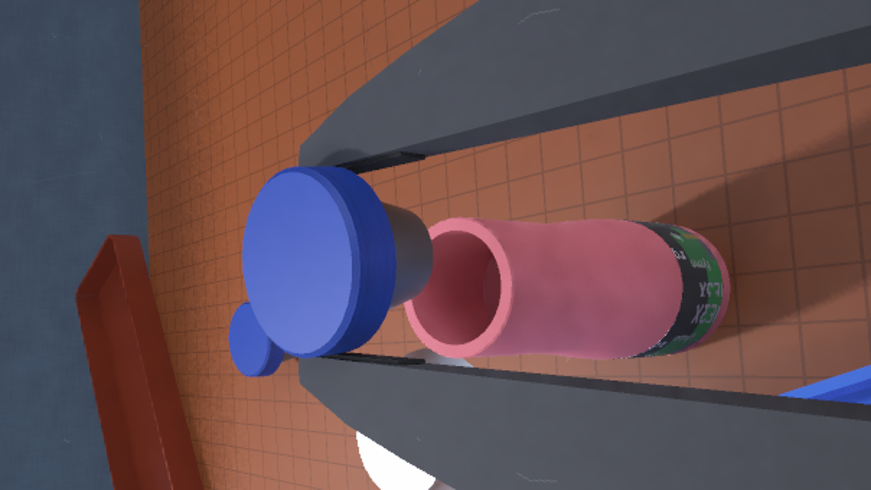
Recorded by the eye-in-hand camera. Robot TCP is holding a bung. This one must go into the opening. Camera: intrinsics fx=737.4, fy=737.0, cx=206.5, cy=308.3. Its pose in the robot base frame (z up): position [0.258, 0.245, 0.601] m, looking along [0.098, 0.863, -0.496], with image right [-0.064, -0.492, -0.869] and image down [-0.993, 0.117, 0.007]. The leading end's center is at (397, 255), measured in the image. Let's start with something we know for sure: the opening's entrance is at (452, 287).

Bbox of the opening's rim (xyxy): [410, 230, 500, 344]
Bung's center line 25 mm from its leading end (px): (301, 263)
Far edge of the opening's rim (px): (410, 285)
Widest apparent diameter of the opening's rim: 115 px
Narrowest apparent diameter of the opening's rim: 90 px
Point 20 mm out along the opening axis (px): (389, 287)
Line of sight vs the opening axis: 41.9°
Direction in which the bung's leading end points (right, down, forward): [0.86, -0.10, 0.49]
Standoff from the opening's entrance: 24.8 mm
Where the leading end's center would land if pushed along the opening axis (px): (478, 258)
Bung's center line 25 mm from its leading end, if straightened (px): (301, 251)
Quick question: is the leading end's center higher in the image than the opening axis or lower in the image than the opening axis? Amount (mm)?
Higher, 6.9 mm
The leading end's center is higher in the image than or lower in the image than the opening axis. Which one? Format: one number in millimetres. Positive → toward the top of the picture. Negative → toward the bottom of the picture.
6.9
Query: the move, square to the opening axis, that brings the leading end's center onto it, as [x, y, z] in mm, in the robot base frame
[-5.6, 8.2, 0.0]
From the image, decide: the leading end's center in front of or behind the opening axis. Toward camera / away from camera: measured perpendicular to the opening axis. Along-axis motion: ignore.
In front
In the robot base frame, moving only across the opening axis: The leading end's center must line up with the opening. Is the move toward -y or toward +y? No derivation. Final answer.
+y
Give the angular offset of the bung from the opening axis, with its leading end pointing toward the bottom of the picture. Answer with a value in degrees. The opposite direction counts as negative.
-5.1
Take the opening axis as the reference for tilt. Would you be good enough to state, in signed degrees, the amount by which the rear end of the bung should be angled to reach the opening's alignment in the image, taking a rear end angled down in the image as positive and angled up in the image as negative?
-5.1°
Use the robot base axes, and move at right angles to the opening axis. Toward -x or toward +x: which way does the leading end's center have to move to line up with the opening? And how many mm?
-x, 5.6 mm
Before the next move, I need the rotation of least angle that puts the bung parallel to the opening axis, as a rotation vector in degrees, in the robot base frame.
[1, 5, 0]
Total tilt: 5.1°
